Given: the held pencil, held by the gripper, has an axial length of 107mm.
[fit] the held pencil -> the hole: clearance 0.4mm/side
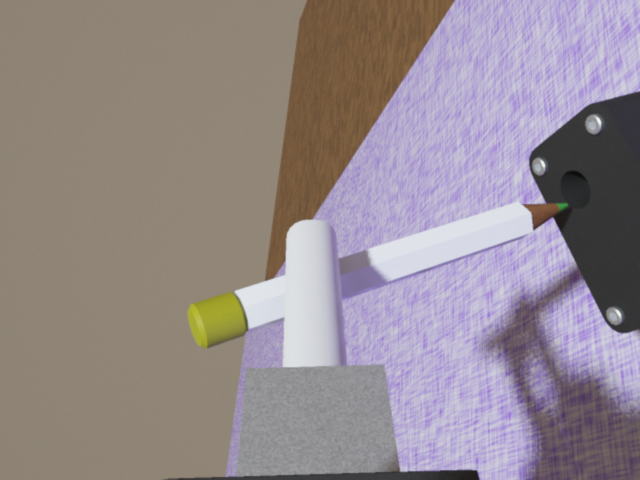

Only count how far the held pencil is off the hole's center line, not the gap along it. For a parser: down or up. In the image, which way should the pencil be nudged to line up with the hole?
up
